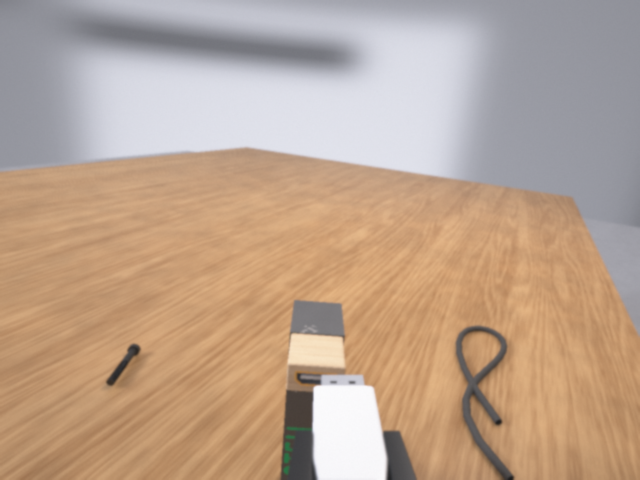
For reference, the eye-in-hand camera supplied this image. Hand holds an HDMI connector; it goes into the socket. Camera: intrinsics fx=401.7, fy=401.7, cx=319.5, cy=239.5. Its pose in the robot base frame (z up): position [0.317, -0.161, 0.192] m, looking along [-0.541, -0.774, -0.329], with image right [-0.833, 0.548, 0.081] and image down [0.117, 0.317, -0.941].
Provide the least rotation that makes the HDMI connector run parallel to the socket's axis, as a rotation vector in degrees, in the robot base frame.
[-2, 1, 0]
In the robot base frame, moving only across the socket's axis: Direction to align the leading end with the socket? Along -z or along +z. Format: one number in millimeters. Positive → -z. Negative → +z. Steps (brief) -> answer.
Move right ≈ -9.5 mm, along [-0.83, 0.55, 0.11]
Move farther from the camera ≈ 7.6 mm, along [-0.09, 0.06, -0.99]
z: -9.5 × 0.11 + 7.6 × -0.99 = -8.6 mm
Answer: 8.6
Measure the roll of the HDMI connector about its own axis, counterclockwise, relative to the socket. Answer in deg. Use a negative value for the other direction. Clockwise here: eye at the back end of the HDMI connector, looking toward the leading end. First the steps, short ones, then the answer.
Across its leading end, its midline runs from x=321, y=380 to x=362, y=380
Matched to the socket, that would run from x=321, y=378 to x=362, y=381
So it's rolled about 4° counterclockwise
Answer: 4
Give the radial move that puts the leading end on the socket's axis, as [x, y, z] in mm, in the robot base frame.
[7.2, -4.8, -8.6]
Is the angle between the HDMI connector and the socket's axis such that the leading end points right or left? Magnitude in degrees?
0°
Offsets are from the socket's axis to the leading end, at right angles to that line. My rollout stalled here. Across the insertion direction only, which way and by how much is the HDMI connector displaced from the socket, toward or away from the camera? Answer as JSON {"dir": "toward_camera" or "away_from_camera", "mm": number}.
{"dir": "toward_camera", "mm": 7.6}
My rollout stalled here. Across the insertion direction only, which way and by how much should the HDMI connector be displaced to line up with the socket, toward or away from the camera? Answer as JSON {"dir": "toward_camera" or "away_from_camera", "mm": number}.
{"dir": "away_from_camera", "mm": 7.6}
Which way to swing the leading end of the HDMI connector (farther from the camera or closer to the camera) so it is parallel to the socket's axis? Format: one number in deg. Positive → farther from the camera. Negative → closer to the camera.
-2
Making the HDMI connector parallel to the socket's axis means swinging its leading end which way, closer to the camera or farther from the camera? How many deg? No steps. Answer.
closer, 2°
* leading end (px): x=342, y=380
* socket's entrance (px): x=315, y=379
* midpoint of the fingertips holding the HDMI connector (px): x=347, y=444
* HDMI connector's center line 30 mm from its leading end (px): x=347, y=449
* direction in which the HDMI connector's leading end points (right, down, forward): [0.00, -0.29, 0.96]
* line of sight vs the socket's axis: 38°
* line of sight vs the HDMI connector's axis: 36°
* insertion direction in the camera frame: [0.00, -0.33, 0.94]
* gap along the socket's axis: 10.3 mm
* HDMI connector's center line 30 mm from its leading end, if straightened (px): x=347, y=452
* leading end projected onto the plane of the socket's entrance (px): x=340, y=361
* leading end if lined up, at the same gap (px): x=315, y=398
